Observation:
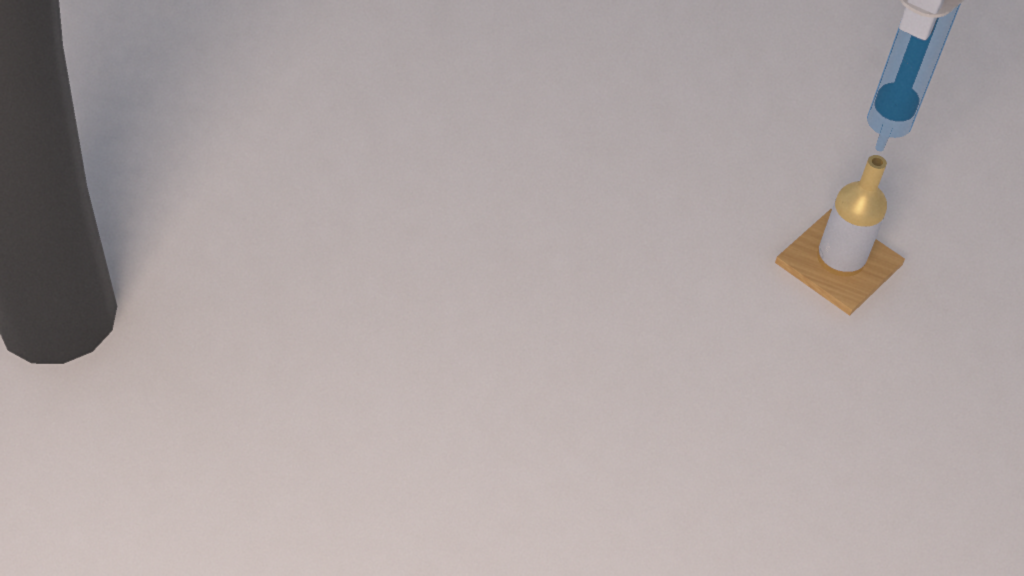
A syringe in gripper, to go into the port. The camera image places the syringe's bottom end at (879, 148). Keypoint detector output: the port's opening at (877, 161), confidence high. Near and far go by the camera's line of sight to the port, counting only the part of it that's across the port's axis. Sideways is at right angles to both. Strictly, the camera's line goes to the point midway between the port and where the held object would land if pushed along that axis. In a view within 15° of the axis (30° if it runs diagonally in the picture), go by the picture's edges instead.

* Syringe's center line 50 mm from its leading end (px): (909, 67)
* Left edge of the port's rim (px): (871, 160)
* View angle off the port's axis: 46°
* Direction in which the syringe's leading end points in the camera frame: [-0.05, 0.61, 0.79]
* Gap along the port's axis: 9 mm
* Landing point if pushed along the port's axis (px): (874, 162)
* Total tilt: 0°
